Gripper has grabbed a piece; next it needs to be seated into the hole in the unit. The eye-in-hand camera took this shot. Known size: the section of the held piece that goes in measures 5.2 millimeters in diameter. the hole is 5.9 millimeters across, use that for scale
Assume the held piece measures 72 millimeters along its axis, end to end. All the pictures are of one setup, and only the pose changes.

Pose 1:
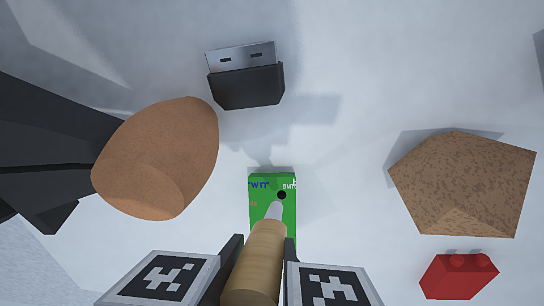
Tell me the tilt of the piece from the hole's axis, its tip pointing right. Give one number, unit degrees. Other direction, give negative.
3.4

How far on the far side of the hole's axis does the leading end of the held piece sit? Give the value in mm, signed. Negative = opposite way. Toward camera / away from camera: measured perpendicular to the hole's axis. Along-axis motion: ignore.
1

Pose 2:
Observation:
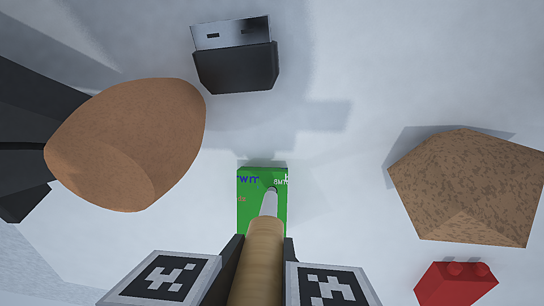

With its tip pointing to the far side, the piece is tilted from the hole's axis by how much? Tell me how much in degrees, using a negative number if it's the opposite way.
-9.7

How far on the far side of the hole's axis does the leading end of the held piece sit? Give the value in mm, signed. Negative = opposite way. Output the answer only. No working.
-1

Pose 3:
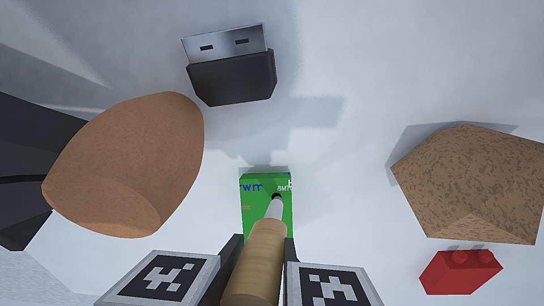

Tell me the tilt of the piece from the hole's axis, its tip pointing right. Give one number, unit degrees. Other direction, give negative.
4.7

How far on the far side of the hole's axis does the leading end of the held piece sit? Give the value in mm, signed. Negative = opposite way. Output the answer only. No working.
1

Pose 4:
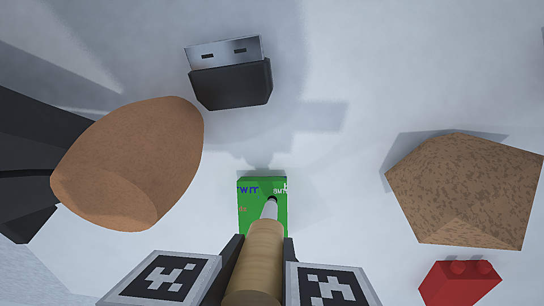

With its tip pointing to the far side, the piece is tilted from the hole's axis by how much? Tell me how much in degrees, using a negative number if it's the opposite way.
0.0

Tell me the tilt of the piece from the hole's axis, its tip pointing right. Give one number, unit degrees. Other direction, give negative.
0.0

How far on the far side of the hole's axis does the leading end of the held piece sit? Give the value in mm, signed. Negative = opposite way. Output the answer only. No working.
0

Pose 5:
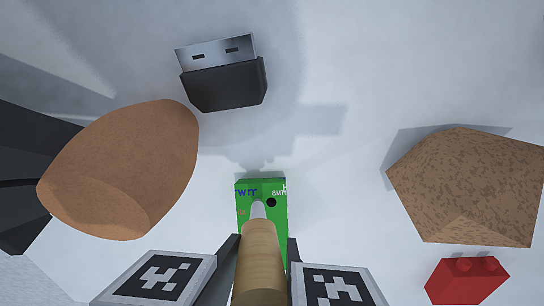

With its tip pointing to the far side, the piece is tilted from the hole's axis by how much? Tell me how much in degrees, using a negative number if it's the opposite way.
2.8

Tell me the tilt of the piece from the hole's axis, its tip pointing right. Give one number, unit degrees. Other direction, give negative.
-8.0

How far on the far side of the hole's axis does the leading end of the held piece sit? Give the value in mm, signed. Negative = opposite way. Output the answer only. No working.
2

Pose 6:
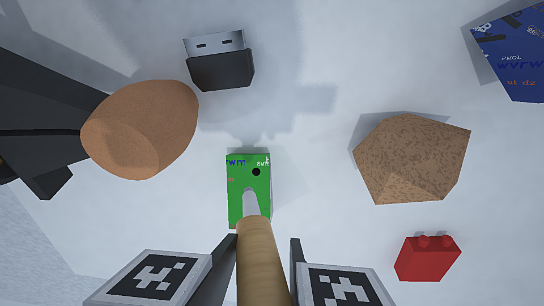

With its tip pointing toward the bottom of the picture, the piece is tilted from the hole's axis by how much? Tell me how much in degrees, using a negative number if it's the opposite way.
-10.5

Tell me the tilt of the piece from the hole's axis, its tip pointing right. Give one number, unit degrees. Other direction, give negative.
-13.7

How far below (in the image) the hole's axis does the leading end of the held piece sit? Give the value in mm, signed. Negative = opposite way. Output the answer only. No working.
5

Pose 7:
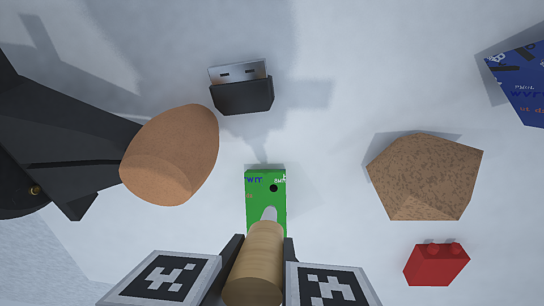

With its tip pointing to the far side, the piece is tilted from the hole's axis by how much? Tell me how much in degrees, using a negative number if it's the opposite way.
5.4

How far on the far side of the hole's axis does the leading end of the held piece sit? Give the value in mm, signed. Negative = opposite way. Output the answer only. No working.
3

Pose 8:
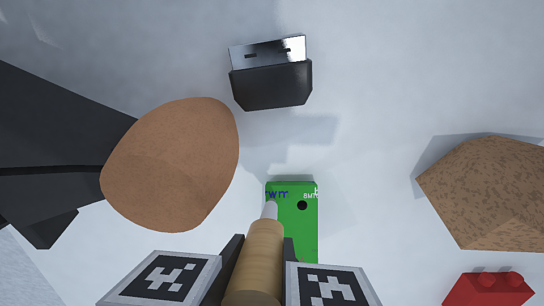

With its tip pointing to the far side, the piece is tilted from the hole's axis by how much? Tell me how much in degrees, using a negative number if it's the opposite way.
-3.9

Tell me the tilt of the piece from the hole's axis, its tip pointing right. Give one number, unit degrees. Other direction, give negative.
0.7

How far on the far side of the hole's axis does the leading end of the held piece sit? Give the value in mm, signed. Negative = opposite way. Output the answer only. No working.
-2
